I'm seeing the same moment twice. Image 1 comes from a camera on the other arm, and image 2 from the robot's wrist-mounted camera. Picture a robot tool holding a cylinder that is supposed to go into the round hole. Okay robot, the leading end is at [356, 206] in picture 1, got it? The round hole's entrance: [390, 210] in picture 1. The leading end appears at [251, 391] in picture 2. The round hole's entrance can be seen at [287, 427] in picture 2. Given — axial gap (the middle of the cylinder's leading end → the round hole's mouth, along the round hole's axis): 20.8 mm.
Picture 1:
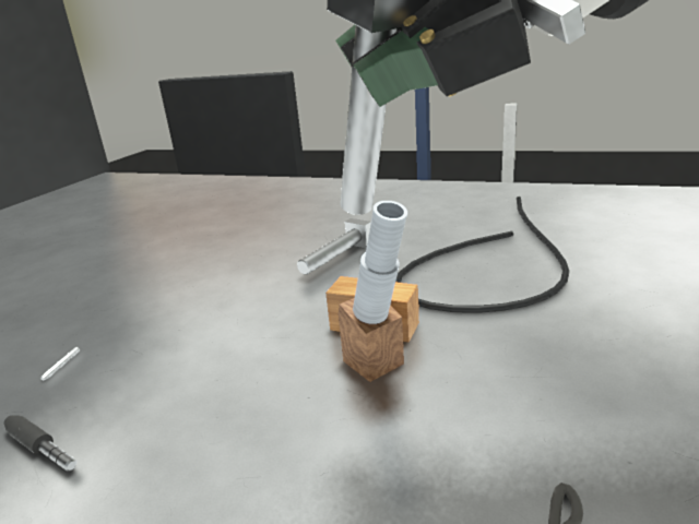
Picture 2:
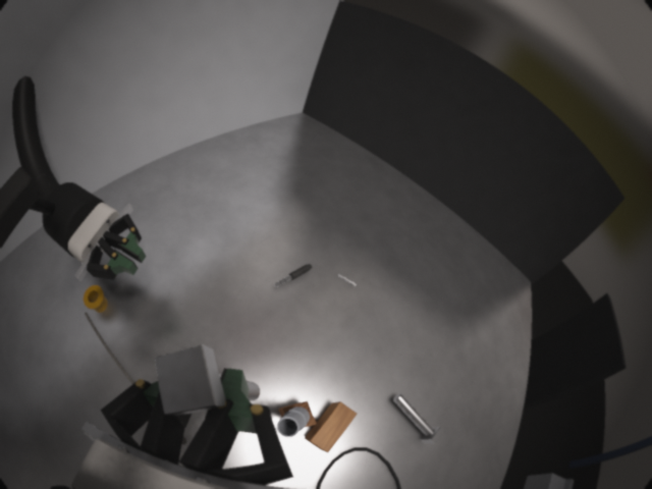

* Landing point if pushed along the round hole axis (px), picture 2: [258, 391]
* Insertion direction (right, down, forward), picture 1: [-0.11, 0.76, 0.64]
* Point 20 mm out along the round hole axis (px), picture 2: [283, 431]
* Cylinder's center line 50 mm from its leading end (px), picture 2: [223, 387]
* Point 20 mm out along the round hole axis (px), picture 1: [396, 177]
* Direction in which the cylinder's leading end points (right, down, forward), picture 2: [0.03, 0.57, 0.82]

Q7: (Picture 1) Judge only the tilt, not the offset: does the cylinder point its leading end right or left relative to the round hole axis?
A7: Right

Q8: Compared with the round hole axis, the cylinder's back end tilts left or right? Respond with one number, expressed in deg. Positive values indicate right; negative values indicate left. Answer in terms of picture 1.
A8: -2

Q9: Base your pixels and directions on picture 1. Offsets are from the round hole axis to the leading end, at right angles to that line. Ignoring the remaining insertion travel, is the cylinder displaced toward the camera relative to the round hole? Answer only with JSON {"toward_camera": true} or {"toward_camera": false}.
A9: {"toward_camera": true}
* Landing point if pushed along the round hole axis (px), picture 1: [350, 242]

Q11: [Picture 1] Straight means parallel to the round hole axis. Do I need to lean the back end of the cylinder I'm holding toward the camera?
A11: No.

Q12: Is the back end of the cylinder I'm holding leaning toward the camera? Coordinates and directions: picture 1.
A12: Yes.

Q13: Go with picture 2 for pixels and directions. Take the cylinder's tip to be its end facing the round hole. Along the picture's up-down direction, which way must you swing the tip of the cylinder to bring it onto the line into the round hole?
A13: Upward

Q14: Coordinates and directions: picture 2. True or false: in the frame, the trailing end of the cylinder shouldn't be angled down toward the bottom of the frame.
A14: False

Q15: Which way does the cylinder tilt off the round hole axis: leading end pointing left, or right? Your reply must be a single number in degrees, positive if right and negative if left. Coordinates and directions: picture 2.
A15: 1
